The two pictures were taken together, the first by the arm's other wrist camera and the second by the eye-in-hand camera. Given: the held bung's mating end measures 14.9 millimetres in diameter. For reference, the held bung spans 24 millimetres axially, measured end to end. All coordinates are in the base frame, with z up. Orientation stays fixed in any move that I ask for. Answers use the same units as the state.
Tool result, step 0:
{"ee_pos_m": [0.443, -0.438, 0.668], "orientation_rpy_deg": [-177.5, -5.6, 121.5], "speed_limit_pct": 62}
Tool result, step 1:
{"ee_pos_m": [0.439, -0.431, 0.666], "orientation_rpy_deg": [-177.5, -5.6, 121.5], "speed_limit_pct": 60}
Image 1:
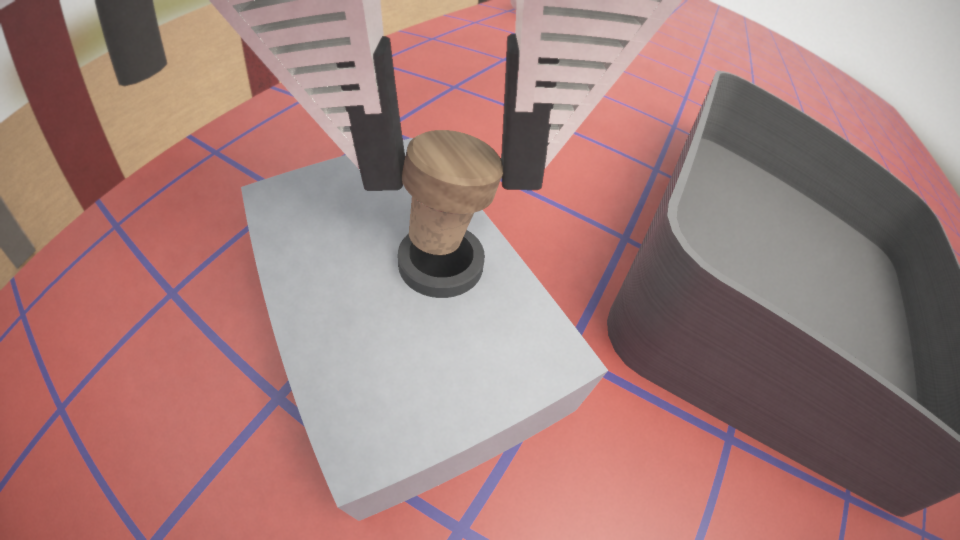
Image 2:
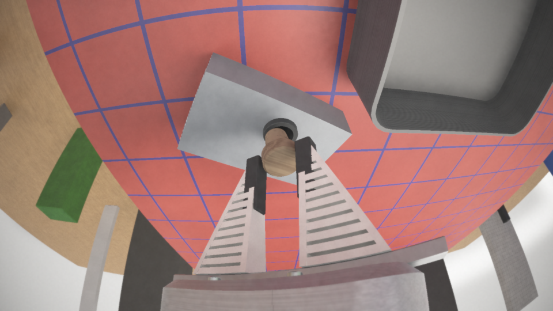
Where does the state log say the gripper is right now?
[0.439, -0.431, 0.666]

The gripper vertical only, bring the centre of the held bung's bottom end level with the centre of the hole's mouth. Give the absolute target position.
[0.439, -0.431, 0.663]

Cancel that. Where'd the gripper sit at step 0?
[0.443, -0.438, 0.668]
